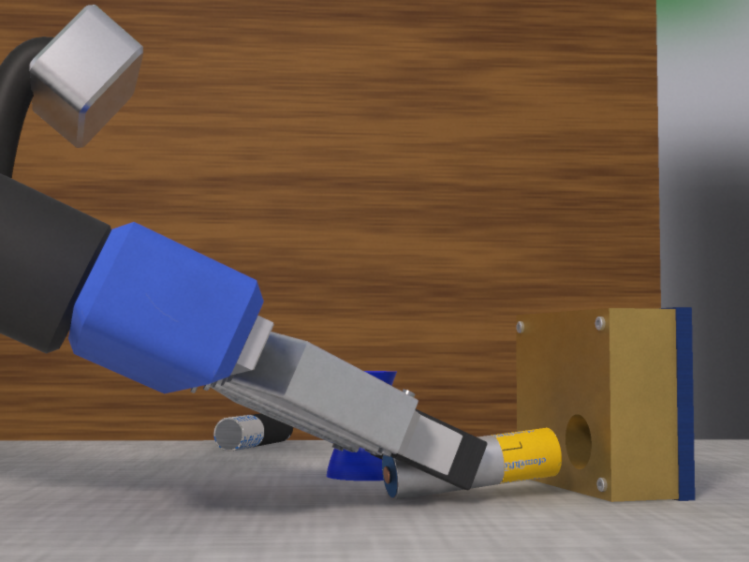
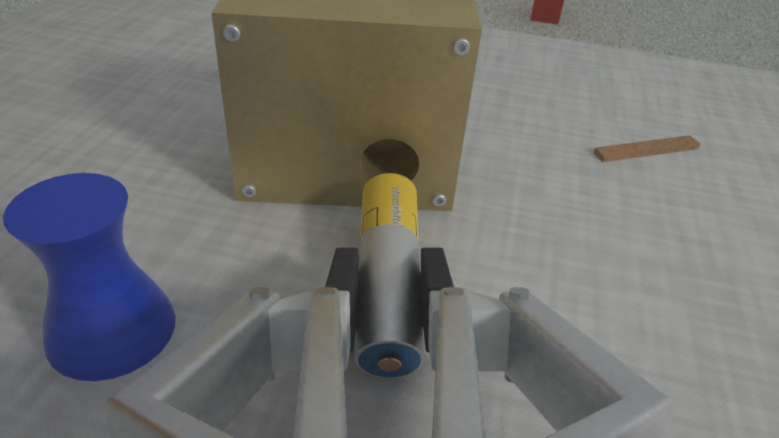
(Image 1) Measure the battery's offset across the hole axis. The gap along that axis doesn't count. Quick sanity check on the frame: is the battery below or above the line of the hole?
Below

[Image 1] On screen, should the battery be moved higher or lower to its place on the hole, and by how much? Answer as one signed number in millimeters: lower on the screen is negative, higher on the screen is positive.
+3.5 mm

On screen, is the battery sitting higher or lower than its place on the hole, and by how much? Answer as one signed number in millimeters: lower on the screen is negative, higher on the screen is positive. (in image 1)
-3.5 mm

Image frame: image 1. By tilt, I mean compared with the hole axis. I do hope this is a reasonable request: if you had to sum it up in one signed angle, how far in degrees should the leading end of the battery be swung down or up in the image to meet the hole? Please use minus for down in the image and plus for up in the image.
-6°

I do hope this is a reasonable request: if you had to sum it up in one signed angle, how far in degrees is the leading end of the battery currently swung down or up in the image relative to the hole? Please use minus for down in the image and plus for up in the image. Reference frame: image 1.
+6°

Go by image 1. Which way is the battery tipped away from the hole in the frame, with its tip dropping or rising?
rising
